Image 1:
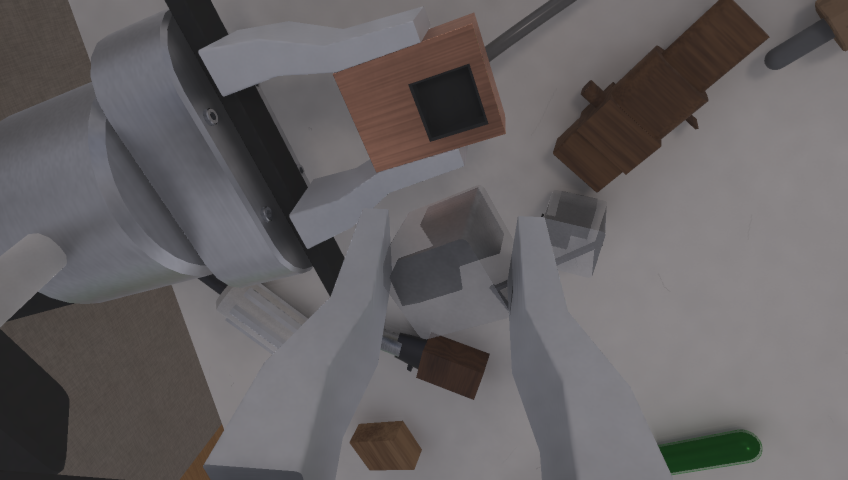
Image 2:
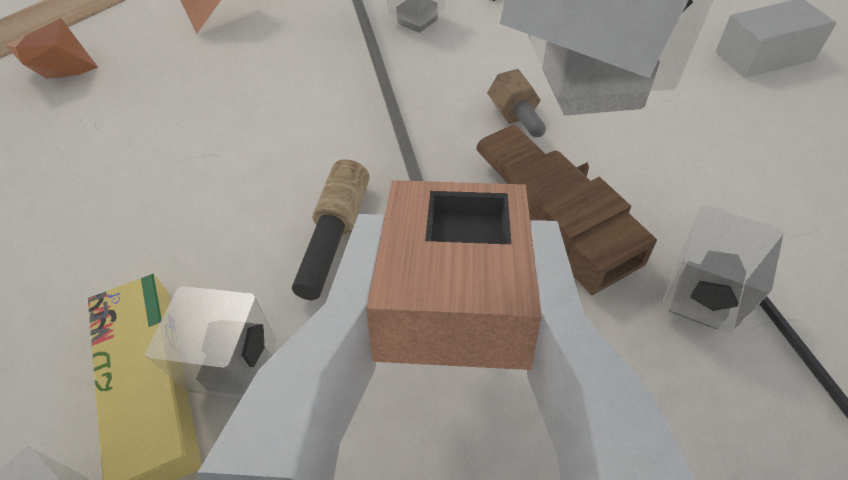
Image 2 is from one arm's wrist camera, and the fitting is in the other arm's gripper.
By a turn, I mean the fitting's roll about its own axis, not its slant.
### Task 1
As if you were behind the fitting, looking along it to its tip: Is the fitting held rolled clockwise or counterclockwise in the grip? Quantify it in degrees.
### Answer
31.7° counterclockwise
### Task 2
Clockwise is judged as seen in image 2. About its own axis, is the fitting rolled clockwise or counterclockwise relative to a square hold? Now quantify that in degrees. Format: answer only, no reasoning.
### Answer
31.7° counterclockwise
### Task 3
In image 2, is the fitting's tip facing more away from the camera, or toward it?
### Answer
Away
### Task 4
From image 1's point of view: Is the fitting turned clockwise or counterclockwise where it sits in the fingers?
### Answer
Counterclockwise
